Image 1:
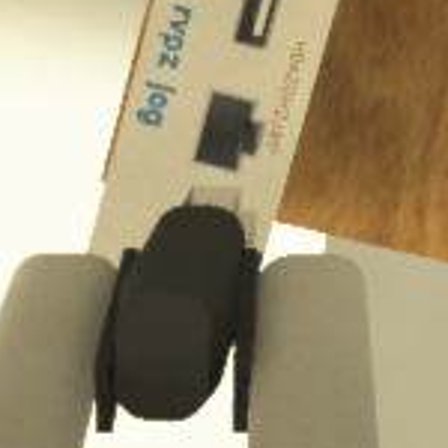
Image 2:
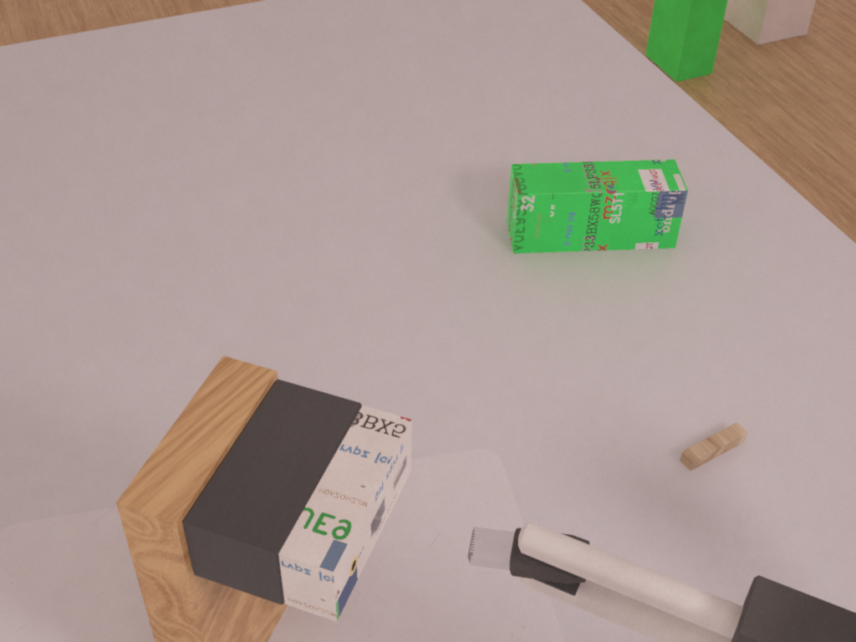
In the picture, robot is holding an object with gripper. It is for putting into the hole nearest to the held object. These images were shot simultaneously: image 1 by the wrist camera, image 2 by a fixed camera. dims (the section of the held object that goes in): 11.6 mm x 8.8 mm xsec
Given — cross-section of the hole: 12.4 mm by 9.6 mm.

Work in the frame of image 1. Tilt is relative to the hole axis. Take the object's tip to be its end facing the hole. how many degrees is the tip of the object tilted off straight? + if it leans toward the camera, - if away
-8°
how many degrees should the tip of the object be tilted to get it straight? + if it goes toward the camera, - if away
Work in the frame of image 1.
+8°
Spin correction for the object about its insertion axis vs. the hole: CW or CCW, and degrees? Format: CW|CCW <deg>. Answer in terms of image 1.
CW 14
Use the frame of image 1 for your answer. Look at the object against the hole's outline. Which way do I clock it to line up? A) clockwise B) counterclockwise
A
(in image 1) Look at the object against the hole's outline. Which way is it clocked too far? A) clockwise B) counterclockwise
B
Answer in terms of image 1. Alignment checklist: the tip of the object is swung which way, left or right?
right
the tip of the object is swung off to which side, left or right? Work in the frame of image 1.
right
